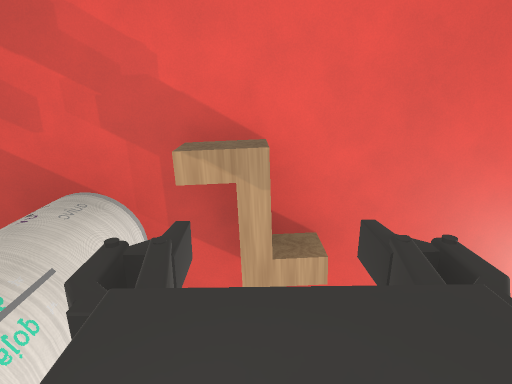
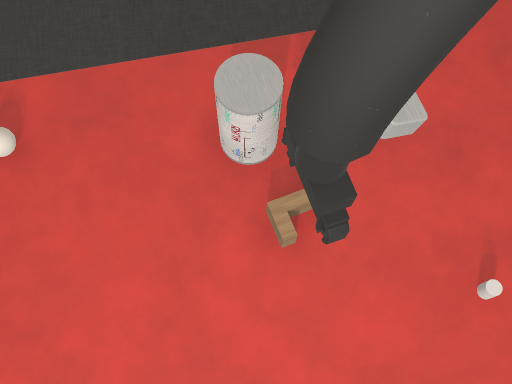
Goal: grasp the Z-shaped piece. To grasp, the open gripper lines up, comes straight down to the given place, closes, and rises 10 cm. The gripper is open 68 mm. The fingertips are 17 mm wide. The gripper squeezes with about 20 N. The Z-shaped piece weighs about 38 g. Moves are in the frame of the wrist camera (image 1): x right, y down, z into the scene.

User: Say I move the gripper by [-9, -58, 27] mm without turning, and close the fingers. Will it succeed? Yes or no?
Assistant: No
